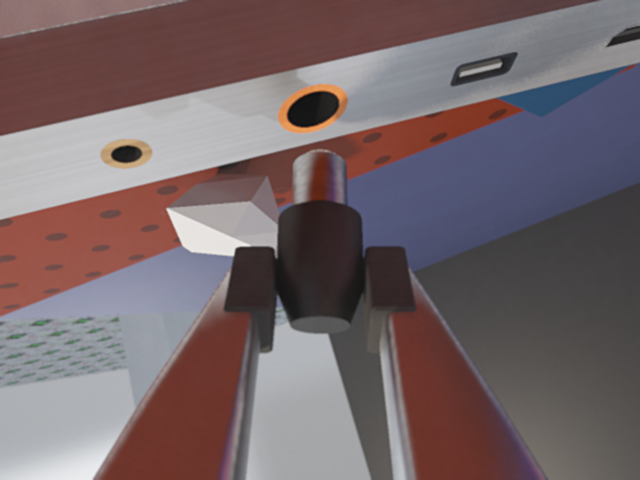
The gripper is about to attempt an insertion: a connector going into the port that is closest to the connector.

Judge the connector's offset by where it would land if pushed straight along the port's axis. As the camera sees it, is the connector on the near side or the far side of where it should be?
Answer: the far side

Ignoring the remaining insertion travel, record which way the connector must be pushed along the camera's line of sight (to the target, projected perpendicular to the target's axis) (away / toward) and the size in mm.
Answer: Toward, 3 mm

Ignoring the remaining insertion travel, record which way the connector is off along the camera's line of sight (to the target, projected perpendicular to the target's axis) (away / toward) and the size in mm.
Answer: Away, 3 mm

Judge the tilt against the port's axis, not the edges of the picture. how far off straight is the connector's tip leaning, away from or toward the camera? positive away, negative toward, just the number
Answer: +6°

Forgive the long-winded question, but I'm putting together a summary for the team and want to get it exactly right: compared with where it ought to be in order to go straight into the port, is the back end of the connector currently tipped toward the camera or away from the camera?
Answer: Toward

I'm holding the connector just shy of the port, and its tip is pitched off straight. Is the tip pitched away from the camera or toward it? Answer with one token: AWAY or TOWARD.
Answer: AWAY

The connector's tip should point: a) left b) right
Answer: a

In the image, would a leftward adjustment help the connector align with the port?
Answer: No
